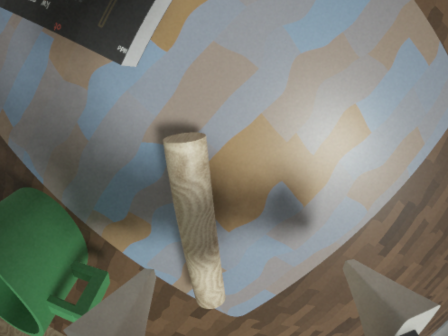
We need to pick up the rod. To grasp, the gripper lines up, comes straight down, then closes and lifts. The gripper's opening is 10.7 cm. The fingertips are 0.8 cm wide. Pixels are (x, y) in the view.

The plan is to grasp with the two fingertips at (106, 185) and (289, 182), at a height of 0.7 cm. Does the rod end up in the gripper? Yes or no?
Yes
